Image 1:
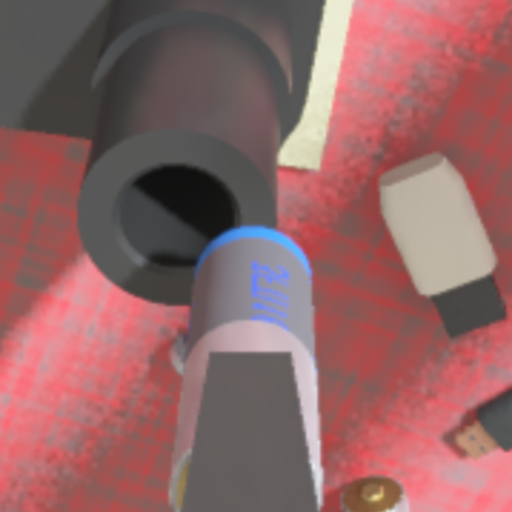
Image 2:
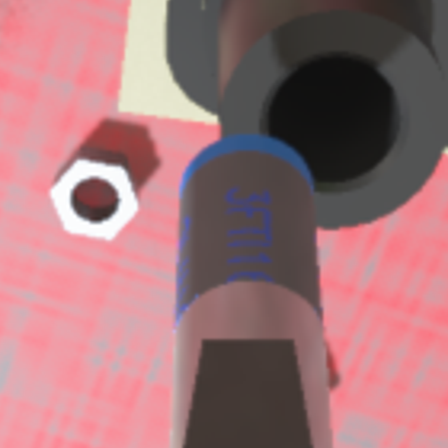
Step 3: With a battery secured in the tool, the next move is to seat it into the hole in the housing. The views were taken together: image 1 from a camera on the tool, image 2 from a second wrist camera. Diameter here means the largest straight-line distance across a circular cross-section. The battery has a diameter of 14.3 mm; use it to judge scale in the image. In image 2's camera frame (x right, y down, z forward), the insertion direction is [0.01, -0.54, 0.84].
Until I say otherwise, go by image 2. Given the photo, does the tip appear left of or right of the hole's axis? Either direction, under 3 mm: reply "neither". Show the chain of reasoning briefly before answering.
Tip at (246, 191), hole at (334, 124)
Gap along the axis ≈ 16.2 mm
Pushed straight in, it lands at (243, 133)
Its miss has a component of 91.2 px left
Scale that way ≈ 8.71 px/mm
Offset = 91.2 / 8.71 = 10.5 mm
Answer: Left

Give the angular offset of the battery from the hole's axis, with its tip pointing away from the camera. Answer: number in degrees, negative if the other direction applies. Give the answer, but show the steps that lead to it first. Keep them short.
If it were straight, the battery would be seen about 24° from end-on
It's seen about 32° from end-on
Its rear end leans 32 - 24 = 8° away from the camera, so its tip points towards the camera
Answer: -8
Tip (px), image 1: (252, 280)
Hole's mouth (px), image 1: (176, 221)
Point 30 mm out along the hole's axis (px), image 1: (160, 349)
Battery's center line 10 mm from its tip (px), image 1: (251, 314)
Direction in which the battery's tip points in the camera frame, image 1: [0.04, -0.50, 0.86]
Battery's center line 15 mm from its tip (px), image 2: (247, 271)
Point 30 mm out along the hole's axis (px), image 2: (353, 237)
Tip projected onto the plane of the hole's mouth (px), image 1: (255, 215)

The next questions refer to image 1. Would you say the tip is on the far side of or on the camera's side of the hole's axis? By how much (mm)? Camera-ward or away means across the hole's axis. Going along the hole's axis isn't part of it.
1.9 mm to the camera's side

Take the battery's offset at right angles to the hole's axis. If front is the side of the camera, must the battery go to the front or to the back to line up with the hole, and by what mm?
To the back, 1.9 mm.

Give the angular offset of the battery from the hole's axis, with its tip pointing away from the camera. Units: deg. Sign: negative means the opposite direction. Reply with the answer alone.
+8

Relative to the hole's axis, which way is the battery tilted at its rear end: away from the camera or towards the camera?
Towards
